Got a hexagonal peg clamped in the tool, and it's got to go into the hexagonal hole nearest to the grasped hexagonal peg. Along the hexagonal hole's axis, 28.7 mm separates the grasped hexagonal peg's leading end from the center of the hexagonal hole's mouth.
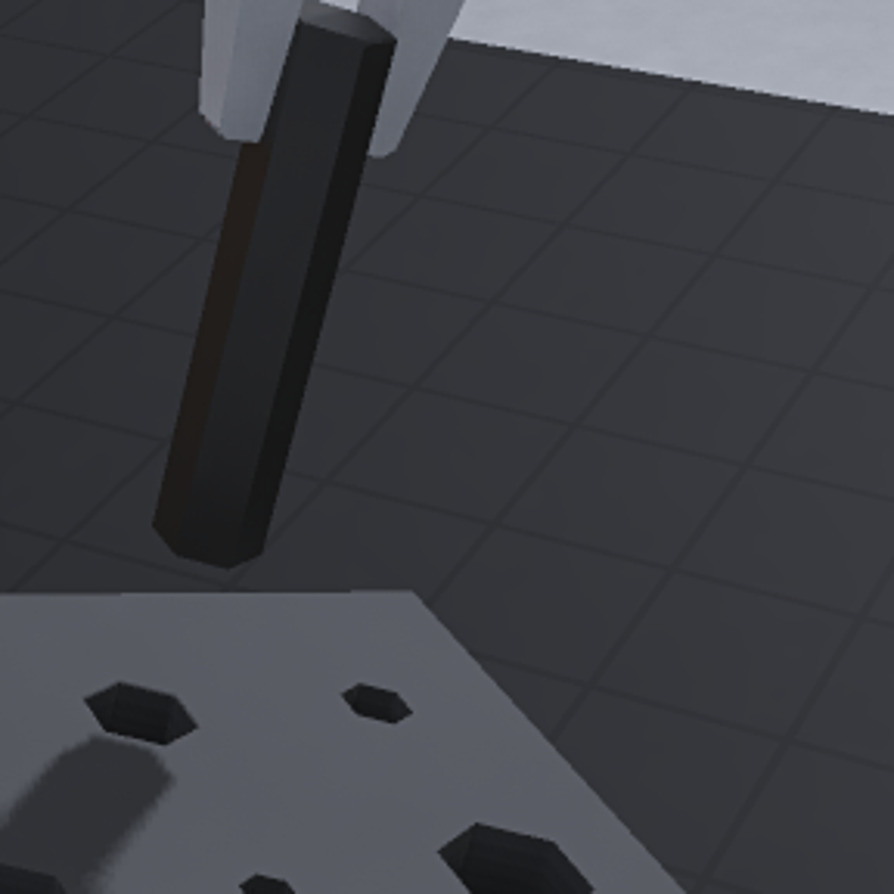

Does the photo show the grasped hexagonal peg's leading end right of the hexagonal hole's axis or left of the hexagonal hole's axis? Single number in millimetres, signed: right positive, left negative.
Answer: 3

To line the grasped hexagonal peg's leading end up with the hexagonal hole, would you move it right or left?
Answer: Left

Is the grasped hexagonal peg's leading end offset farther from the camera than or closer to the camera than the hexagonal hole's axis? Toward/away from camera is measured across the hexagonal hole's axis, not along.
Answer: Farther

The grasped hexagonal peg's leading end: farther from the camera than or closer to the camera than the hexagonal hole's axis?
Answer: Farther

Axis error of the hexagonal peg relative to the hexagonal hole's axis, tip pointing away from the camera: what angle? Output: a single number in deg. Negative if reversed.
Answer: 0.0
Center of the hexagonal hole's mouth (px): (141, 712)
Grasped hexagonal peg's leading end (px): (206, 542)
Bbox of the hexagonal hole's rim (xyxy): [86, 683, 195, 743]
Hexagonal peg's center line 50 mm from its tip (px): (289, 208)
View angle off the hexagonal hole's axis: 59.6 degrees
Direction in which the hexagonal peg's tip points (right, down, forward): [-0.29, 0.81, 0.51]
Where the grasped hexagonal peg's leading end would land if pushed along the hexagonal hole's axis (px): (164, 712)
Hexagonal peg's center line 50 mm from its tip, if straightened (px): (289, 208)
